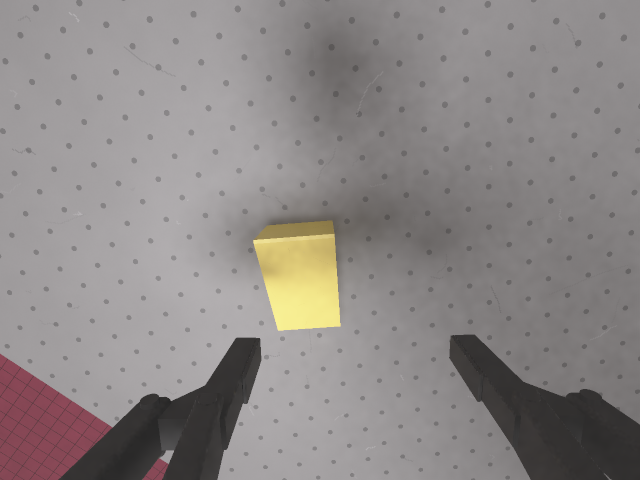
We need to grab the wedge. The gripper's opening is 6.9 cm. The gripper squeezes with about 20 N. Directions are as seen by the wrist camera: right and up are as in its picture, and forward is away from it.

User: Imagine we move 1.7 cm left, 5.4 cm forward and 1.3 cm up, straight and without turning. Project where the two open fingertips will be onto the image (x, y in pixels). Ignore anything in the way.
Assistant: (245, 292) and (378, 290)

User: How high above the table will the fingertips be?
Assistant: 4.1 cm

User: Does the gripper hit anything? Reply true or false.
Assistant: false

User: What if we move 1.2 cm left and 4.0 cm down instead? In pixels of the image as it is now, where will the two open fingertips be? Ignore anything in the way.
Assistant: (228, 457) and (416, 456)

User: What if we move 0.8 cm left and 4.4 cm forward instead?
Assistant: (260, 321) and (401, 319)

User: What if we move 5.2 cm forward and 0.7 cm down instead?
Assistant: (277, 331) and (412, 329)

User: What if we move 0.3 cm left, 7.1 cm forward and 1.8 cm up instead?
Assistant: (275, 279) and (398, 277)
